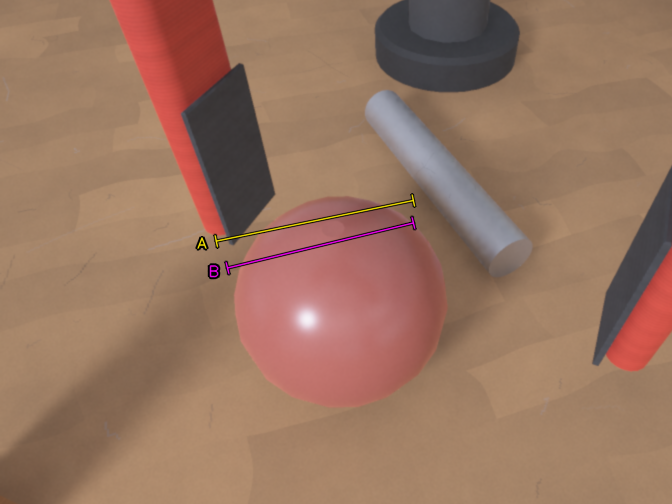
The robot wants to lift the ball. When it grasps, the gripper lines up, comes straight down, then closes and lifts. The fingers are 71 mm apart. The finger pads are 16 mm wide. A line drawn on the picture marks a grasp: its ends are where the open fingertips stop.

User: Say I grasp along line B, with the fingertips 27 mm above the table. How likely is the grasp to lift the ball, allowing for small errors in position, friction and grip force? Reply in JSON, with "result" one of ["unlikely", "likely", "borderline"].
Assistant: {"result": "unlikely"}
